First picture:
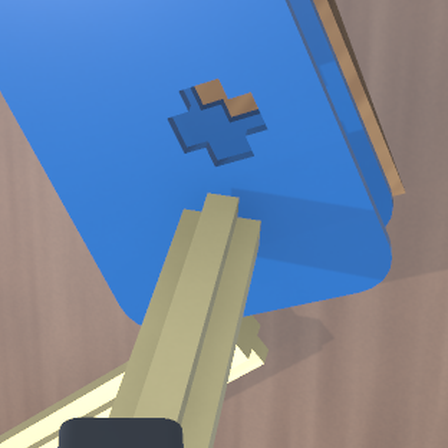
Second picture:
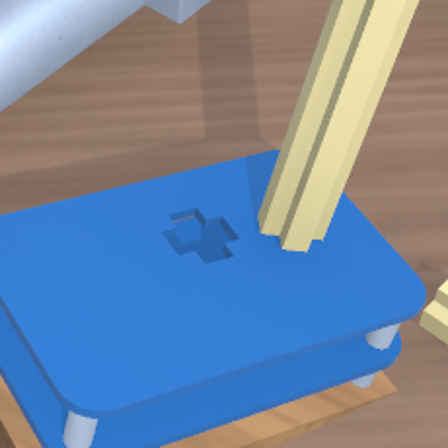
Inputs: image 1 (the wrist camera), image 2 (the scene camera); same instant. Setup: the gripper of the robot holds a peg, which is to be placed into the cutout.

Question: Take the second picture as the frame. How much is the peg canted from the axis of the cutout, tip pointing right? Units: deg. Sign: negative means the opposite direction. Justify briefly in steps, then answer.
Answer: Tip at (290, 228)
30 mm back along its center line: (335, 105)
If it were straight, that would be at (335, 105)
The difference has a component of 0.3 px right
At about 5.79 px/mm, that's 0.3 / 5.79 = 0.1 mm
Its rear end leans asin(0.1 / 30) = 0° that way
Final answer: 0
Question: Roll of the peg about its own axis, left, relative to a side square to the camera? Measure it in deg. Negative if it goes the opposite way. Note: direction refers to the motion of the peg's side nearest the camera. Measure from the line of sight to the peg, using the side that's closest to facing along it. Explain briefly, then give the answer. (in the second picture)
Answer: Across its tip, its midline runs from (259, 224) to (320, 231)
Square to the camera, that would run from (259, 216) to (320, 239)
So it's rolled about 21° right
Final answer: -21
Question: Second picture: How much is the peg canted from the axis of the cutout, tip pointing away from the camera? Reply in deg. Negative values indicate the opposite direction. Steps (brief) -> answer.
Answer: If it were straight, the peg would be seen about 50° from end-on
It's seen about 49° from end-on
Its rear end leans 50 - 49 = 1° towards the camera, so its tip points away from the camera
Final answer: 1
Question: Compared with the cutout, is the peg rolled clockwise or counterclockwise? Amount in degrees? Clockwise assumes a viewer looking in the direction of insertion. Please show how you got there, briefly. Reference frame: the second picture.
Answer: Across its tip, its midline runs from (259, 224) to (320, 231)
Matched to the cutout, that would run from (264, 235) to (315, 221)
So it's rolled about 27° clockwise
Final answer: clockwise, 27°
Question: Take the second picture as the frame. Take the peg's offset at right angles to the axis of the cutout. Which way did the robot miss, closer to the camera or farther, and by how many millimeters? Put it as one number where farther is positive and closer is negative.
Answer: +7.5 mm
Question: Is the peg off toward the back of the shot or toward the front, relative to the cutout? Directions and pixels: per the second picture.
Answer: Toward the back
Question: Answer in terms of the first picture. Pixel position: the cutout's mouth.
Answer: (216, 123)
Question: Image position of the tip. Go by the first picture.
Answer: (221, 227)
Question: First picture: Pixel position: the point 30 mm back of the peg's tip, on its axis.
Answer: (182, 359)
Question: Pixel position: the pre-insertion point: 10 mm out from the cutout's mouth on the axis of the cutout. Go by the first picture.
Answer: (205, 157)
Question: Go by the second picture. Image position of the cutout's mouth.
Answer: (200, 235)
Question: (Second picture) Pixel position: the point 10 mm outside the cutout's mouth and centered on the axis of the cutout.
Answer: (212, 196)
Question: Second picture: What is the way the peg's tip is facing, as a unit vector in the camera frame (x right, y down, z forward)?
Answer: [-0.16, 0.72, 0.68]
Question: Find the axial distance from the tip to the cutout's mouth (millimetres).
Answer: 2.4 mm
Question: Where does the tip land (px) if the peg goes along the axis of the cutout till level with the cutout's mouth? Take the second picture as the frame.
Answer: (286, 236)
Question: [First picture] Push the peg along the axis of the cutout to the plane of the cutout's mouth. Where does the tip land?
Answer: (223, 219)
